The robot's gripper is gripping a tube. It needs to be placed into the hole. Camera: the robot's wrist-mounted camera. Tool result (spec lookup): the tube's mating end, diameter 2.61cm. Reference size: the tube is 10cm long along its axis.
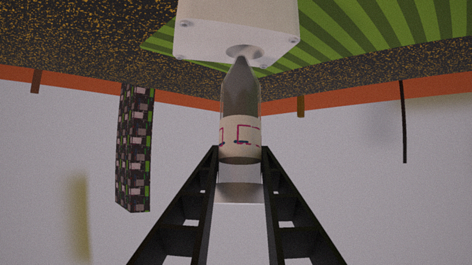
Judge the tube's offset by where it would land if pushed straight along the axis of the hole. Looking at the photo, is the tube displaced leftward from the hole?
Yes
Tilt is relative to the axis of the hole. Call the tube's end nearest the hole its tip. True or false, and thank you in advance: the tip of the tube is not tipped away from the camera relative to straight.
False
